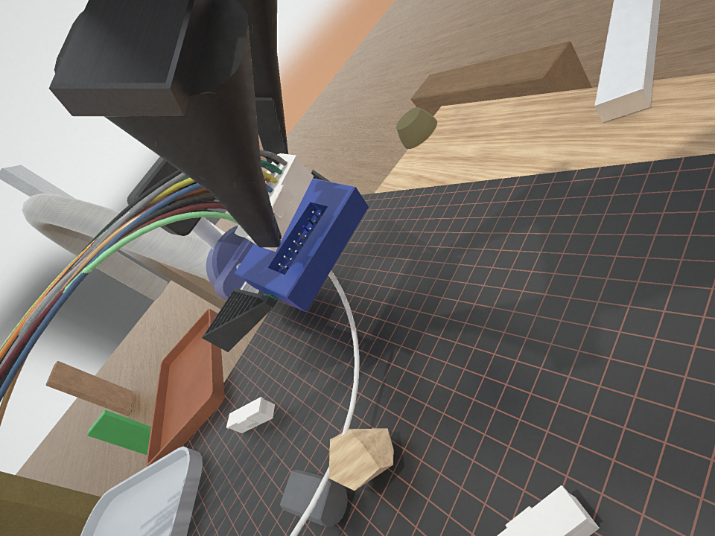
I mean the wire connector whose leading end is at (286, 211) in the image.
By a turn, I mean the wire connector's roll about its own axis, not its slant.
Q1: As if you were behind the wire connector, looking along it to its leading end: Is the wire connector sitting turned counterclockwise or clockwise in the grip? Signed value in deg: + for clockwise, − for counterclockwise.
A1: +27
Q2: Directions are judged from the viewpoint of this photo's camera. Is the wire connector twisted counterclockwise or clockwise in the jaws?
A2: clockwise
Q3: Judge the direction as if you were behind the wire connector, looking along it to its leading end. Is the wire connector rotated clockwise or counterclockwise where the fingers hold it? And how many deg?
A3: clockwise, 27°
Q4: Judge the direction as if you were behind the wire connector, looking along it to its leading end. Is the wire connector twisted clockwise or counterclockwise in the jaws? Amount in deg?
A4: clockwise, 27°
